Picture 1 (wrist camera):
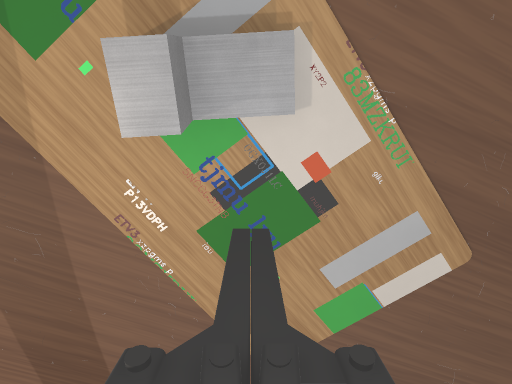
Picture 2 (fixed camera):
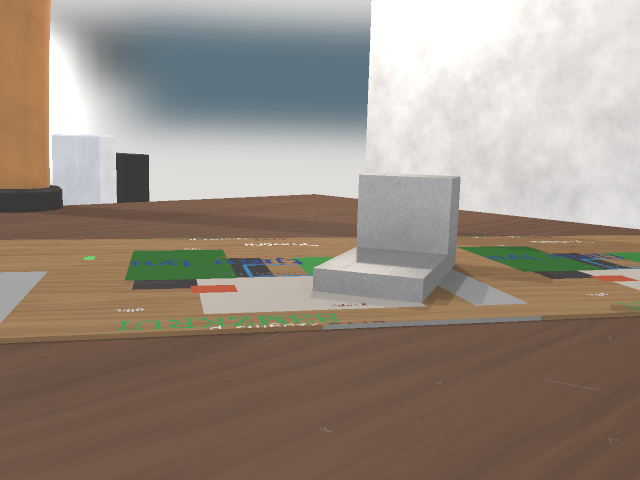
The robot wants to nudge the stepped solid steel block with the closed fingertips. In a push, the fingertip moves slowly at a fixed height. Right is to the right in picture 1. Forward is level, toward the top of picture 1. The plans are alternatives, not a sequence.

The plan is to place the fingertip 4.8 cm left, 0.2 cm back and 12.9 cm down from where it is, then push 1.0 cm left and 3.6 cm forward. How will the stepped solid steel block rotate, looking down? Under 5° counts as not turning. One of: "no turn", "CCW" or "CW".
CW

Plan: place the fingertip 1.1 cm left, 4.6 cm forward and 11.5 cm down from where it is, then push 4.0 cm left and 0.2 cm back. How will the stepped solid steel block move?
It slides along with almost no turn.

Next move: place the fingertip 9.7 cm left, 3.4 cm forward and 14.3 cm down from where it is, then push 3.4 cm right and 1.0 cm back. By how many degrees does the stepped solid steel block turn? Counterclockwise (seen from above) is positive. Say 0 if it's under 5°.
14

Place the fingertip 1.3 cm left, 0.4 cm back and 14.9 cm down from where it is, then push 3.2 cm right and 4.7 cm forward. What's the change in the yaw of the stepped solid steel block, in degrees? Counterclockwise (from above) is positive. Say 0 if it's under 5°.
25

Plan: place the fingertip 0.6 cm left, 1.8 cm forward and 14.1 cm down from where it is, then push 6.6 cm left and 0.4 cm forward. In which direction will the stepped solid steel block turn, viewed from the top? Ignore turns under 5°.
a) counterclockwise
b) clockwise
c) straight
b

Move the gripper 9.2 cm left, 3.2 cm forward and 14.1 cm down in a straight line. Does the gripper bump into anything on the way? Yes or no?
Yes

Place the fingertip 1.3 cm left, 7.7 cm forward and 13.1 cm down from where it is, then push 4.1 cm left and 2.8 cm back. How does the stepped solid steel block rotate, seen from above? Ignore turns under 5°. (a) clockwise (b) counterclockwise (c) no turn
b

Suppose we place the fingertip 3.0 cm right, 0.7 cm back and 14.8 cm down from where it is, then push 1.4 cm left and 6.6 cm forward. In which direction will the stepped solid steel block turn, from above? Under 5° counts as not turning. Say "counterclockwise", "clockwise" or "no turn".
counterclockwise

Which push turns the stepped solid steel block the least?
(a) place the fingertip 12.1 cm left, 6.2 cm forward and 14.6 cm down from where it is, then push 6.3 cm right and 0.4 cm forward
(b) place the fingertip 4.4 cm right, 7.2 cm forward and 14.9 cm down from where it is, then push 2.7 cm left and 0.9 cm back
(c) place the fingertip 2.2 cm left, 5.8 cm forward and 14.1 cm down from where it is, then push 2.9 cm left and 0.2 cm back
(b)

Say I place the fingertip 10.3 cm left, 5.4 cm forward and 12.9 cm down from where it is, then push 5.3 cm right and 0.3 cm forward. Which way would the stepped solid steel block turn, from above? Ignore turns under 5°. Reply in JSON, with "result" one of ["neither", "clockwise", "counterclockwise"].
{"result": "clockwise"}

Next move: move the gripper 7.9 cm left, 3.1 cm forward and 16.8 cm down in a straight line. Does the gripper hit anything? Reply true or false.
true

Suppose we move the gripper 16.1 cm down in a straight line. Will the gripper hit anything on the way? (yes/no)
yes
